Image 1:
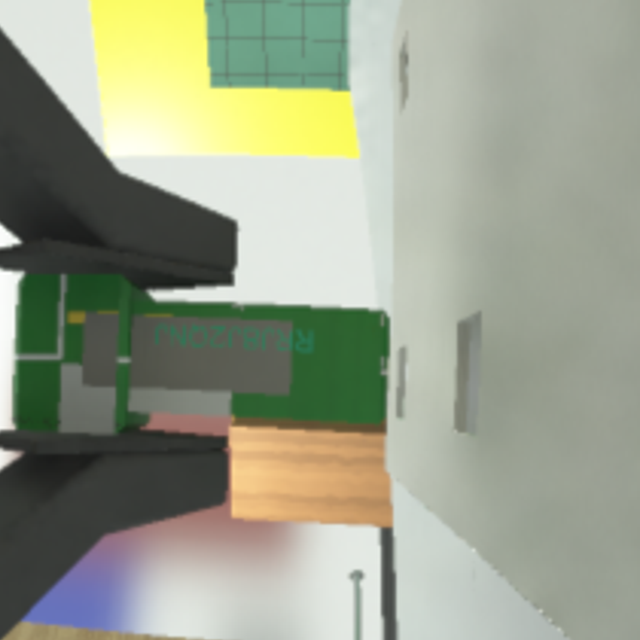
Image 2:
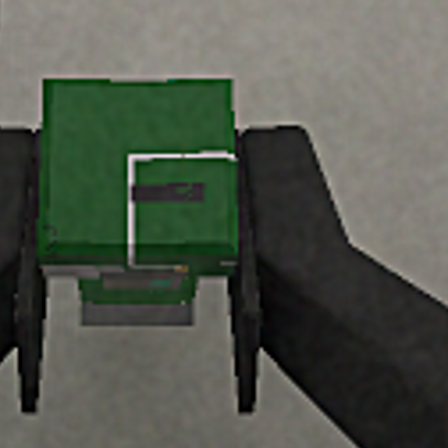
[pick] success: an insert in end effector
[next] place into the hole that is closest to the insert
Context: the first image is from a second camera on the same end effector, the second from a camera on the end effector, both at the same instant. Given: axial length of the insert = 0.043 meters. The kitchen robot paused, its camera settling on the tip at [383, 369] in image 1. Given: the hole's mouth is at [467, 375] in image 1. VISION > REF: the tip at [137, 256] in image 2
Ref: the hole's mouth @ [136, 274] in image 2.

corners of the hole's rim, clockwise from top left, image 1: [457, 321], [481, 310], [476, 437], [453, 431]
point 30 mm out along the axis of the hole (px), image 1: [218, 362]
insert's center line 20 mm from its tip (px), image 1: [217, 360]
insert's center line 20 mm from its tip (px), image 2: [137, 218]
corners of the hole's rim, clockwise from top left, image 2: [80, 223], [192, 223], [194, 325], [78, 325]
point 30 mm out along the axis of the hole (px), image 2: [136, 222]
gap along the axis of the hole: 10 mm
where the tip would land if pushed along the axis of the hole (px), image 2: [137, 271]
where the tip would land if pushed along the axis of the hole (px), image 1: [466, 374]

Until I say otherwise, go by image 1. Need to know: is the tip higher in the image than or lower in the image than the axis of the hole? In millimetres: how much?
0 mm

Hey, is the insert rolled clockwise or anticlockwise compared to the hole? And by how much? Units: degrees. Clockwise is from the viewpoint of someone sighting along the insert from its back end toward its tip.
0 degrees

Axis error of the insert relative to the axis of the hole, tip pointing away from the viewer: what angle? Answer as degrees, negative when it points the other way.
0

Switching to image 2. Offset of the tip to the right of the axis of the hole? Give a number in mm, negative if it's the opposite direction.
0

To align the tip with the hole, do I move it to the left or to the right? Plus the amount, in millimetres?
0 mm
